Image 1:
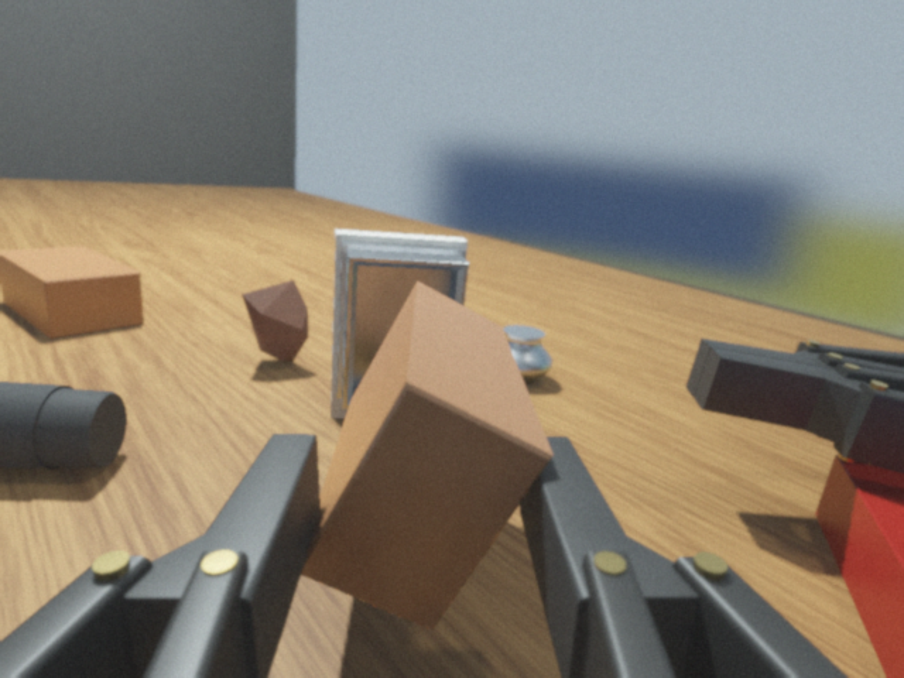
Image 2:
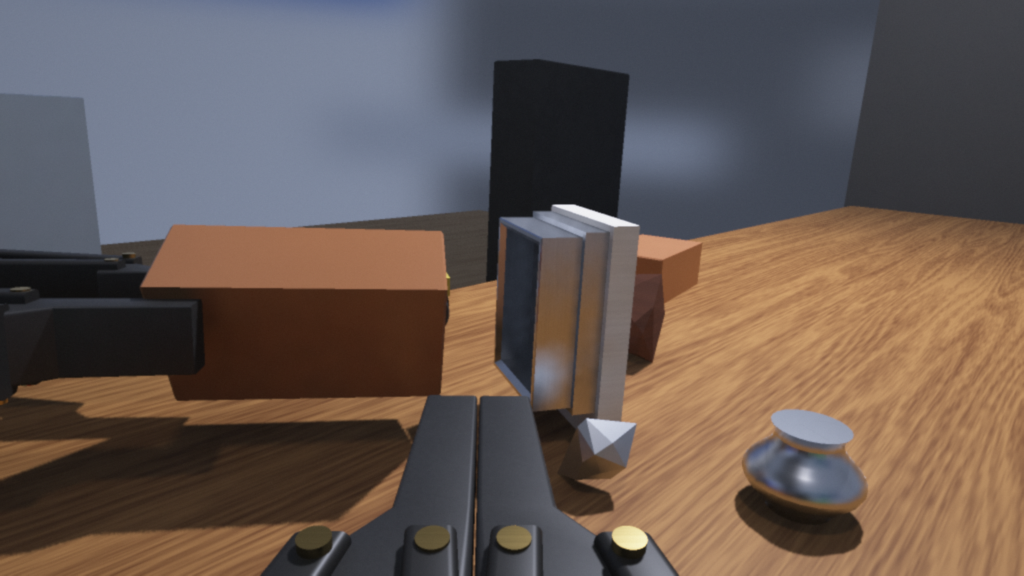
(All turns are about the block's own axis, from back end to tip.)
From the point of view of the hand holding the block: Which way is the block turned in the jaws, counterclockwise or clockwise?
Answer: clockwise
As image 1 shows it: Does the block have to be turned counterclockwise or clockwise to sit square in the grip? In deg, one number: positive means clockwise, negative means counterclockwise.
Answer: -28
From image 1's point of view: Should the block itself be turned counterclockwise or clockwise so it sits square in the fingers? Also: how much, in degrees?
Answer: 28° counterclockwise
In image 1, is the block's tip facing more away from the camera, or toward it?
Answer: away
